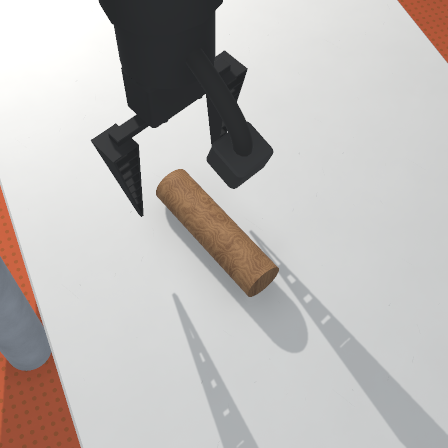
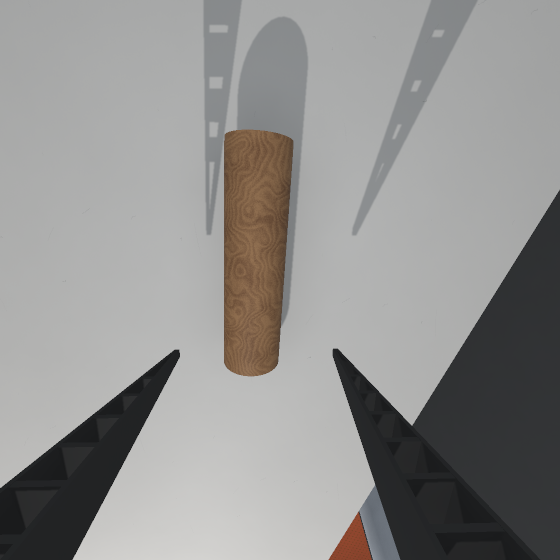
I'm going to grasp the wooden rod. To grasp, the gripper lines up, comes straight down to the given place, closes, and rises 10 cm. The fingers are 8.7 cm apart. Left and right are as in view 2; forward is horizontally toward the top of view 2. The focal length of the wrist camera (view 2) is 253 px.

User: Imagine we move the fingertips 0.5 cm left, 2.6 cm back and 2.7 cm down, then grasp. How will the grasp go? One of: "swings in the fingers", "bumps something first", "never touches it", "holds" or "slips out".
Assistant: never touches it

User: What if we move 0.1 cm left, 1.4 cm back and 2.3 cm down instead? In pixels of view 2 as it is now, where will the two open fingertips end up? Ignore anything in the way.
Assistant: (192, 352) and (322, 351)

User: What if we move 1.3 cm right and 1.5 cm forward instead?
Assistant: (200, 328) and (356, 327)

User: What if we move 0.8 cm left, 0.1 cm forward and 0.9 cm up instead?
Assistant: (157, 361) and (320, 359)

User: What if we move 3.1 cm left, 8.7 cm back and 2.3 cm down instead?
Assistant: (161, 438) and (277, 436)

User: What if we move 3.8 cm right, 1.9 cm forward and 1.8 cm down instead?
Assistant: (249, 308) and (389, 308)

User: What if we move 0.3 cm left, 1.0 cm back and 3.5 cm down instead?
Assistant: (194, 337) and (316, 336)
